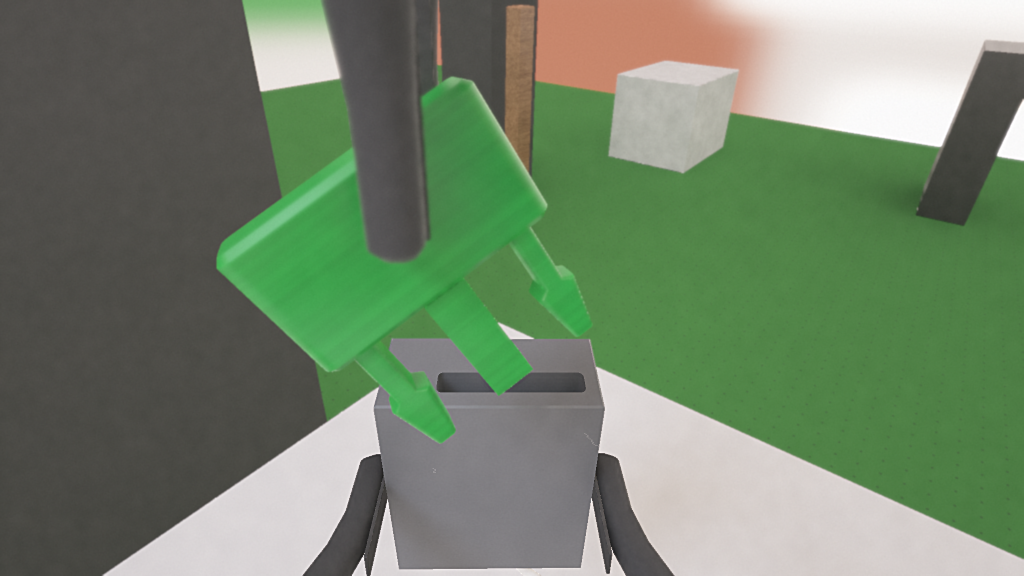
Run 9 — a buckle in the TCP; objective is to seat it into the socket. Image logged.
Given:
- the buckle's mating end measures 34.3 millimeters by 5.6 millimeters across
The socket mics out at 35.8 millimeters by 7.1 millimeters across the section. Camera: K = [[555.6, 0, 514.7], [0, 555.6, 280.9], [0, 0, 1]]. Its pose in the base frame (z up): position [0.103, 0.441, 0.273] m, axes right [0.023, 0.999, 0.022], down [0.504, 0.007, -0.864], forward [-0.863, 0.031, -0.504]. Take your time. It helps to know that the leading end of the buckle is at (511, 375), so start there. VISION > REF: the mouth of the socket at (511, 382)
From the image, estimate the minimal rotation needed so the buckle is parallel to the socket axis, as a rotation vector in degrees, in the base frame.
[-31, -2, 1]
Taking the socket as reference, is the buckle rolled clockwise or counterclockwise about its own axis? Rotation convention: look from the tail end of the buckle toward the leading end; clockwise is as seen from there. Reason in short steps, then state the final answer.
Across its leading end, its midline runs from (435, 434) to (585, 317)
Matched to the socket, that would run from (432, 410) to (597, 337)
So it's rolled about 22° counterclockwise
Answer: Counterclockwise
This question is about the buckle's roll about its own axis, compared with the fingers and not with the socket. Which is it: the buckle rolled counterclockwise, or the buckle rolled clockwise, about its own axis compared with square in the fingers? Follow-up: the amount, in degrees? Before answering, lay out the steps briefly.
Across its leading end, its midline runs from (435, 434) to (585, 317)
Square in the fingers, that would run from (432, 410) to (597, 336)
So it's rolled about 21° counterclockwise
Answer: Counterclockwise, 21°
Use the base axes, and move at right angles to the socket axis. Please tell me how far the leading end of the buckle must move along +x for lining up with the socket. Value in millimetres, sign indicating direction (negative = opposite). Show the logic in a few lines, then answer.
Move right ≈ 0.0 mm, along [0.03, 1.00, 0.00]
Move to the far side ≈ 32.1 mm, along [-1.00, 0.03, 0.04]
x: 0.0 × 0.03 + 32.1 × -1.0 = -32.1 mm
Answer: -32.1
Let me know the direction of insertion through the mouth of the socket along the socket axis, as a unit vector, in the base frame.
[-0.04, 0.00, -1.00]
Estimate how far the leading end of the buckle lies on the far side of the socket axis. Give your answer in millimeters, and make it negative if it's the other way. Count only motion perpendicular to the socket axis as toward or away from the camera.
-32.1
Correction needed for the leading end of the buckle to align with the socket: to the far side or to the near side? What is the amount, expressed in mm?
Far side, 32.1 mm
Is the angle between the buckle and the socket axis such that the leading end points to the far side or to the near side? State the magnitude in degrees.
Far side, 3°
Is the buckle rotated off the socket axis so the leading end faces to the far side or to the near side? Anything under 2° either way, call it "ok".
Far side
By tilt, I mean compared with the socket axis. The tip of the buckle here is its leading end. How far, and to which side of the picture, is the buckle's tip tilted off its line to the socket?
31° to the right
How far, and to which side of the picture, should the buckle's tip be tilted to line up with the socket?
31° to the left
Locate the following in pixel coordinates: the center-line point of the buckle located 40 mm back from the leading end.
(353, 178)
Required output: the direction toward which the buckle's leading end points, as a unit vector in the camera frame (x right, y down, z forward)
[0.50, 0.71, 0.50]
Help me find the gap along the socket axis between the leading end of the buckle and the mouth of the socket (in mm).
31.3 mm
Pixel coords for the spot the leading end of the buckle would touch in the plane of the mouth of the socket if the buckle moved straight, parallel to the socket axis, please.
(508, 497)
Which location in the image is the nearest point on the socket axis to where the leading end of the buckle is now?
(514, 272)
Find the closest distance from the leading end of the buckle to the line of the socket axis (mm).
32.1 mm
